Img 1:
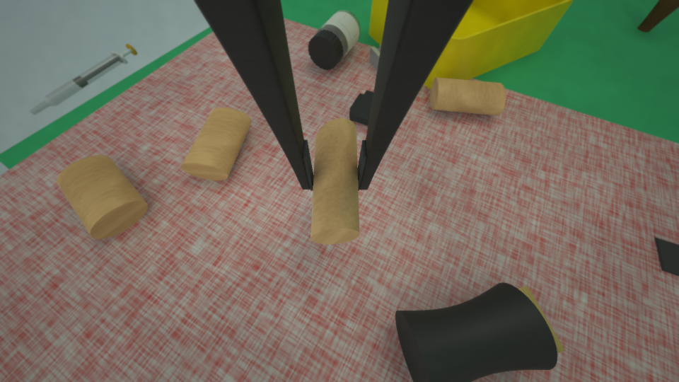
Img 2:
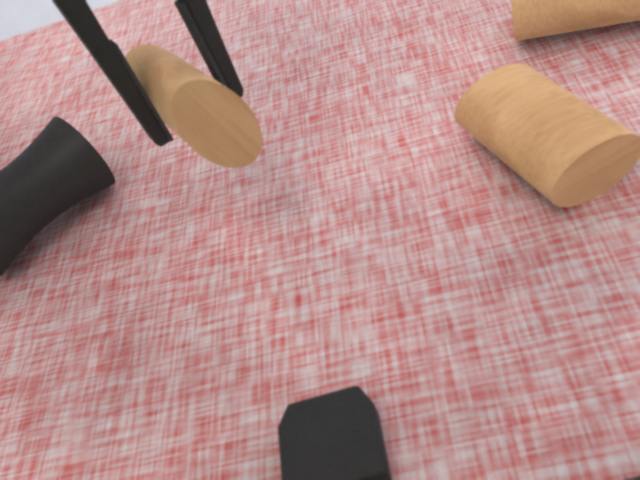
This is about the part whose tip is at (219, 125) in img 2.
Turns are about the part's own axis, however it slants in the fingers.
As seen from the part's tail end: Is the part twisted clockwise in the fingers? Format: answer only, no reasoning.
yes
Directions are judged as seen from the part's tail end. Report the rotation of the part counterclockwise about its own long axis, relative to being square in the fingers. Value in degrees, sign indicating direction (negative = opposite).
-18
